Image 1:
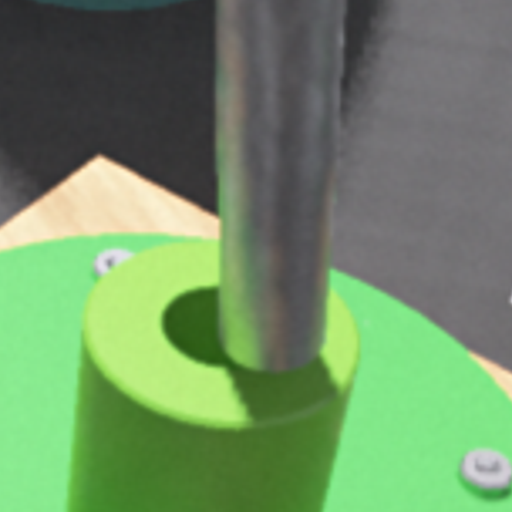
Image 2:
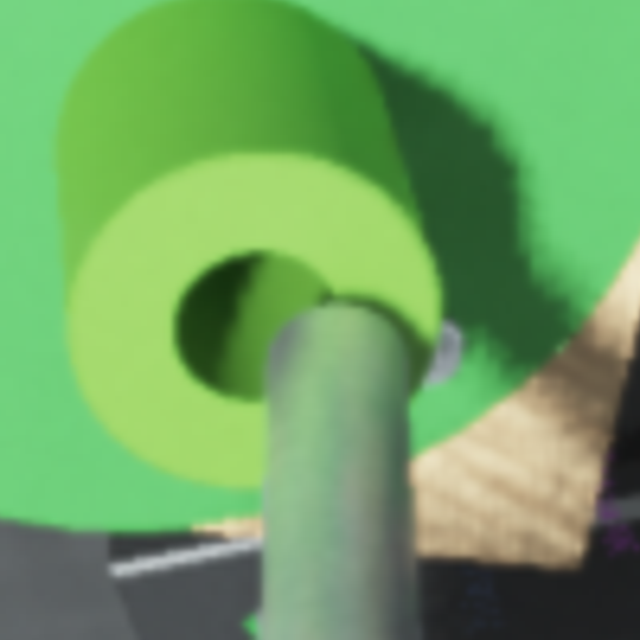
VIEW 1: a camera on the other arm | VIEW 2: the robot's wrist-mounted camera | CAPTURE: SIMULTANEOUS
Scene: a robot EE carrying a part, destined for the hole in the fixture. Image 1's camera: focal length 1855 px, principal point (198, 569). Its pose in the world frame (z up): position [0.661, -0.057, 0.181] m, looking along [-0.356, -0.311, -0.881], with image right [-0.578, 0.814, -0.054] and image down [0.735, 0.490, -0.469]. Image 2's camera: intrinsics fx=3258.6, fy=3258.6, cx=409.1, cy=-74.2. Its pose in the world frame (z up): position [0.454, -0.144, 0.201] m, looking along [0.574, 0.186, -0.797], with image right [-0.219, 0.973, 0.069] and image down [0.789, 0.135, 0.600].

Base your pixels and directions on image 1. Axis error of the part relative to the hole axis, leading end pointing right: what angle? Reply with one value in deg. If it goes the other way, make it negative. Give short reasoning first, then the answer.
Leading end at (273, 341)
30 mm back along its center line: (280, 19)
If it were straight, that would be at (336, 13)
The difference has a component of 53.8 px left
At about 14.6 px/mm, that's 53.8 / 14.6 = 3.7 mm
Its tail end leans asin(3.7 / 30) = 7° that way, so its leading end points right
=> 7

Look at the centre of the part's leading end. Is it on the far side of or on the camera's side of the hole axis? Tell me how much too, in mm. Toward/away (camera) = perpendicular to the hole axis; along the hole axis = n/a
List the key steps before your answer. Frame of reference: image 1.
Image 1: leading end at (273, 341), hole at (223, 326)
Image 2: leading end at (337, 357), hole at (256, 326)
Let g be the gap along the axis, d the offset away from image 1's camera, and s the offset to the right in image 1
s ≈ 4.2 mm
In image 1 it looks -0.5 mm out along the axis: 0.76 g + 0.65 d - 0.01 s = -0.5
In image 2 it looks 2.8 mm out along the axis: 0.47 g - 0.88 d - 0.12 s = 2.8
Solving: g = 1.8 mm, d = -2.8 mm
=> camera's side, 2.8 mm

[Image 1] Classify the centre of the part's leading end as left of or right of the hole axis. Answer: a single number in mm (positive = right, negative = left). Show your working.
Leading end at (273, 341), hole at (223, 326)
Gap along the axis ≈ 1.8 mm
Pushed straight in, it lands at (269, 357)
Its miss has a component of 51.3 px right
Scale that way ≈ 12.21 px/mm
Offset = 51.3 / 12.21 = 4.2 mm
=> 4.2

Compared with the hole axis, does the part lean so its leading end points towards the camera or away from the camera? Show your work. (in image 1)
If it were straight, the part would be seen about 49° from end-on
It's seen about 47° from end-on
Its tail end leans 49 - 47 = 2° towards the camera, so its leading end points away from the camera
=> away
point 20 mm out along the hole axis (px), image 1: (256, 123)
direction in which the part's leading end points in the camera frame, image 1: [0.01, 0.64, 0.77]
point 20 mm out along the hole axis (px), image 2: (287, 491)
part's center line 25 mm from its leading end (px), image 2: (340, 609)
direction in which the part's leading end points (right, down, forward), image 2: [-0.03, -0.43, 0.90]
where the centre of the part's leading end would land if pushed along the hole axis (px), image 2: (334, 344)

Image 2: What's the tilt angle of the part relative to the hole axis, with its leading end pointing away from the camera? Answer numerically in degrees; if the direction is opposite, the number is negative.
-4

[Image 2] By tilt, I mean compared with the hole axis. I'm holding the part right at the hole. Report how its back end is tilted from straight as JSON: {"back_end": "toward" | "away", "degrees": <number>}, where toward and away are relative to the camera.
{"back_end": "away", "degrees": 4}

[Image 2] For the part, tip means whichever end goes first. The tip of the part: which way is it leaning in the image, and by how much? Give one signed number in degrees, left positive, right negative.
-7°

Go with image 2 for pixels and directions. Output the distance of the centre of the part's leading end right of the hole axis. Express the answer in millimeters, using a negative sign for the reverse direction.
4.5

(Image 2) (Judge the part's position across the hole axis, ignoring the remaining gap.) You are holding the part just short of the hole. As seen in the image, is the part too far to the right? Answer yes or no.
Yes
